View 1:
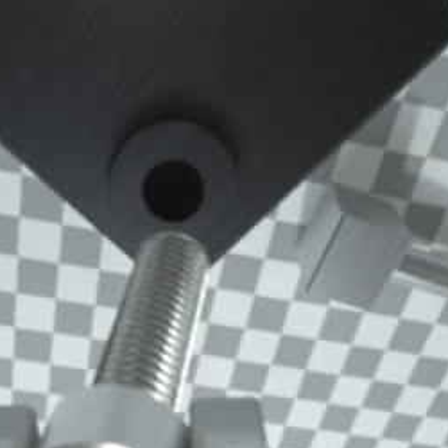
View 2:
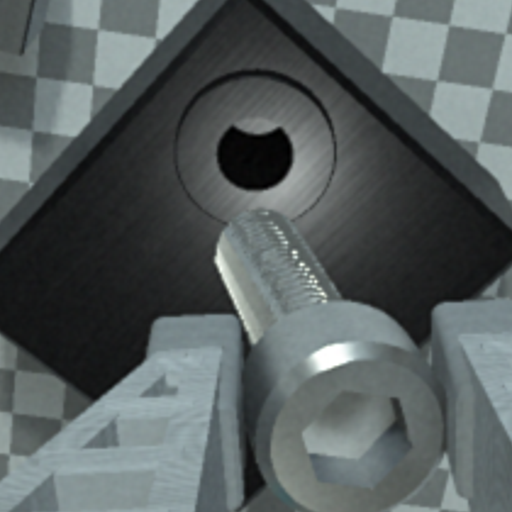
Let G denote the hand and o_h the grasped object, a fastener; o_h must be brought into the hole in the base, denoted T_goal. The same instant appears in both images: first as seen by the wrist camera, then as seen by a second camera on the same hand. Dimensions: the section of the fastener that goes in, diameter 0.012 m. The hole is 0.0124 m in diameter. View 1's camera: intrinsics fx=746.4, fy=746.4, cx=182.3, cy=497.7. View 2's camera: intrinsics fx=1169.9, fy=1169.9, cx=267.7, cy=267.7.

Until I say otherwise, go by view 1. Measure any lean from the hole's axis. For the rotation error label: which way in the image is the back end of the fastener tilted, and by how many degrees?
Left, 11°
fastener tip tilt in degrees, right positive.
11
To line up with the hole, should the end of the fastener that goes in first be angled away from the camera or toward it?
away
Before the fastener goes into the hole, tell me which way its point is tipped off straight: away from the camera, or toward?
Toward
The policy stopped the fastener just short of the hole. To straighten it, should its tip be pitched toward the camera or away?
Its tip should be pitched away from the camera.
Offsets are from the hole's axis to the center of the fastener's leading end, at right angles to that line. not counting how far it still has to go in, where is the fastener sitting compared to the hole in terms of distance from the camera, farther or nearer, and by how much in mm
nearer, 1.7 mm
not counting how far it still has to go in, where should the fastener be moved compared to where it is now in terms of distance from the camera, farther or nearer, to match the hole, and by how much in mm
farther, 1.7 mm
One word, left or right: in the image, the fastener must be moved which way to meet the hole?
right
